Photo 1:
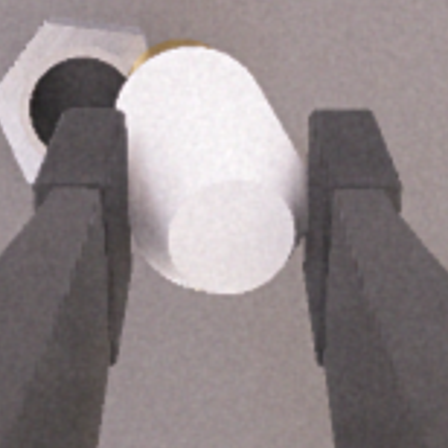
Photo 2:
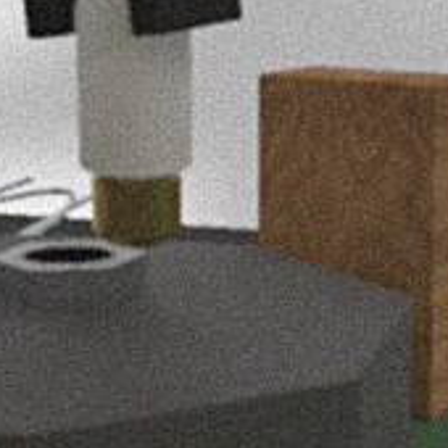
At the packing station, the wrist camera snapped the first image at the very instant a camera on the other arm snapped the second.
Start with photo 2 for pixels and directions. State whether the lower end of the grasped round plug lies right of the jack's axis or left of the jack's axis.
right

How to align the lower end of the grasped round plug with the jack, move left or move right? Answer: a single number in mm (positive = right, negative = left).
-12.5

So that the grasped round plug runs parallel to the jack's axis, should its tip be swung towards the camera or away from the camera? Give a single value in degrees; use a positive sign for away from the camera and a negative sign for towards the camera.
-7

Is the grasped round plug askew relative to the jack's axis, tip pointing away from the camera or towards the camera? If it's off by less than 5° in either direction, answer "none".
away

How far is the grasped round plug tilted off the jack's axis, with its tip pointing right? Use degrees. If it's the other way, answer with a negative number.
+1

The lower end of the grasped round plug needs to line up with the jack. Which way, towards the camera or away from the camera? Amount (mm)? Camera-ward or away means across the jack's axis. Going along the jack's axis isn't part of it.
away, 7.7 mm

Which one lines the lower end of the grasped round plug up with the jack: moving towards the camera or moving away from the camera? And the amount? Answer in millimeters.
away, 7.7 mm
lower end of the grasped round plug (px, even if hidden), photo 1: [178, 87]
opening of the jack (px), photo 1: [83, 110]
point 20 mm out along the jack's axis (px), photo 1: [74, 148]
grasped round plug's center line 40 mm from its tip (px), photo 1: [218, 201]
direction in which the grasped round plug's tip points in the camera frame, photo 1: [-0.12, -0.38, 0.92]
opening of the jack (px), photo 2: [67, 254]
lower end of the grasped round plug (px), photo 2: [137, 238]
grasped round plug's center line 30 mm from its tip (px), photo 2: [134, 73]
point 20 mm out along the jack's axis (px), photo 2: [65, 145]
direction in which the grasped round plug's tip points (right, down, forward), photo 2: [0.00, 0.97, 0.25]
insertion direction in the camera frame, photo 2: [0.00, 0.99, 0.13]
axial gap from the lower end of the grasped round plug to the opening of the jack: 4.3 mm
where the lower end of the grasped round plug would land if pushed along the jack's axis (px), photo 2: [137, 262]
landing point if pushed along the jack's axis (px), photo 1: [177, 80]

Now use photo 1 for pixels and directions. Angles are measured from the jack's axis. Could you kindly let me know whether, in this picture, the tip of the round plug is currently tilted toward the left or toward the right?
The tip is tilted toward the left.

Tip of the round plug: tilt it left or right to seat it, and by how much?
Right by 5°
